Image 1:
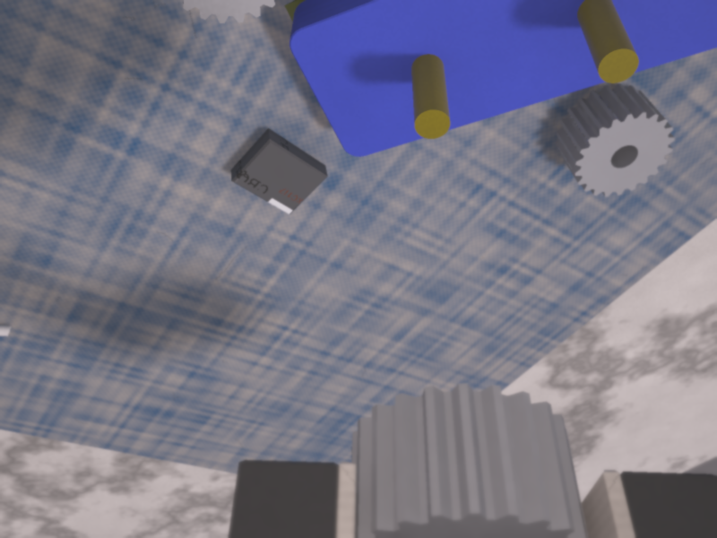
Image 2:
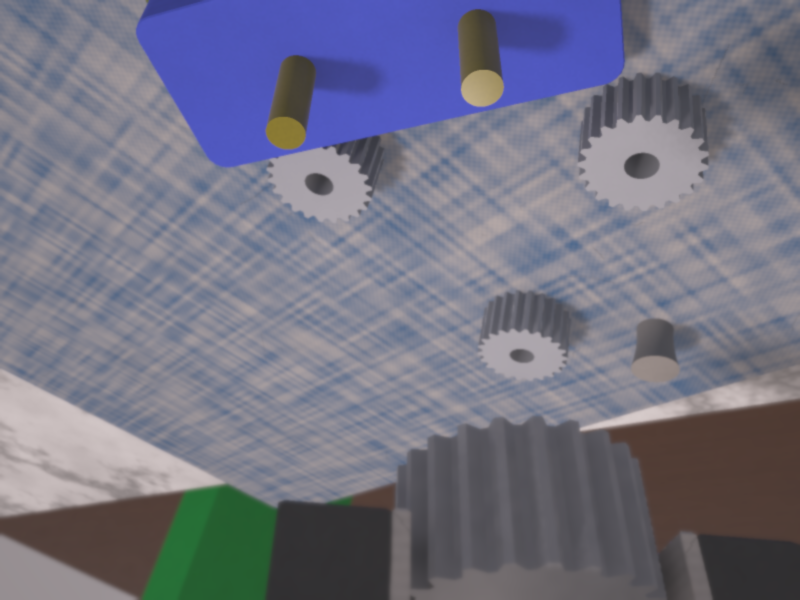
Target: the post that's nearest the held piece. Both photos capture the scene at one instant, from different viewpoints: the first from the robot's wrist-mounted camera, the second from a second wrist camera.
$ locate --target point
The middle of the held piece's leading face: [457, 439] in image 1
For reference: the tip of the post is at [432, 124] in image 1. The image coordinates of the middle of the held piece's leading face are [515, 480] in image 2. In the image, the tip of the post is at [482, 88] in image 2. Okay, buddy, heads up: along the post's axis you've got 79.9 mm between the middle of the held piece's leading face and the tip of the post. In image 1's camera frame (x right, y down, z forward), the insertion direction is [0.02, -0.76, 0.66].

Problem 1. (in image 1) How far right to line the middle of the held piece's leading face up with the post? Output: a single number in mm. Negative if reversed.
0
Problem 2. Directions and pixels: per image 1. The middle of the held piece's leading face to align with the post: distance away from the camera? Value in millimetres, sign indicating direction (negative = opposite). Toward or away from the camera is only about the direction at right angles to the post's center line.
5
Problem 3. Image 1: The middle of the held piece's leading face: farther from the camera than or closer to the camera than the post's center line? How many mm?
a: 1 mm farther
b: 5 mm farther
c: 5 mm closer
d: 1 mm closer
c
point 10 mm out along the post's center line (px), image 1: [434, 152]
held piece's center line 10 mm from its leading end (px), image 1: [463, 507]
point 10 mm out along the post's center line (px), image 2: [485, 119]
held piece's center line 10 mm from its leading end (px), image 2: [522, 558]
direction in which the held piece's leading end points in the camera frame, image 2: [0.02, -0.76, 0.66]
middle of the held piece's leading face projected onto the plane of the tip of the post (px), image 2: [482, 109]
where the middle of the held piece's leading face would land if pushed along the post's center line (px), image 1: [430, 107]
